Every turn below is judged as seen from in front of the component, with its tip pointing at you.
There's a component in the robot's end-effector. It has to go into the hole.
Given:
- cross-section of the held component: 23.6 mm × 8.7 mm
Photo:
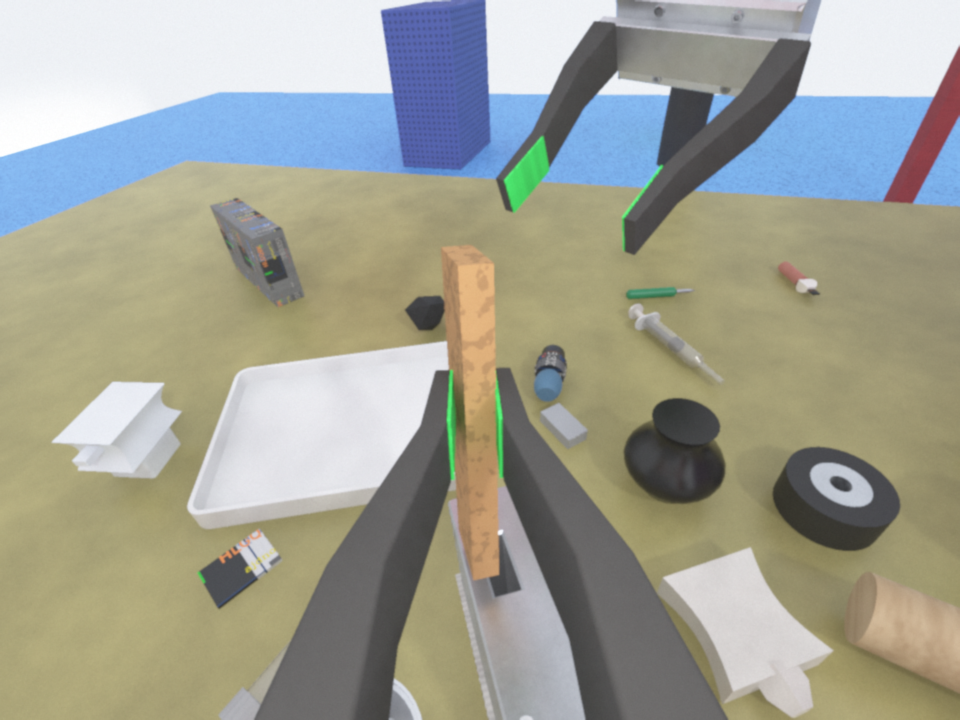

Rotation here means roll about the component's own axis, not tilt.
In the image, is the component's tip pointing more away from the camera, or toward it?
away

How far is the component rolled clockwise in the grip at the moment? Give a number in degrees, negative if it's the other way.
12

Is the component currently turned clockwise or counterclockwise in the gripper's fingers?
clockwise
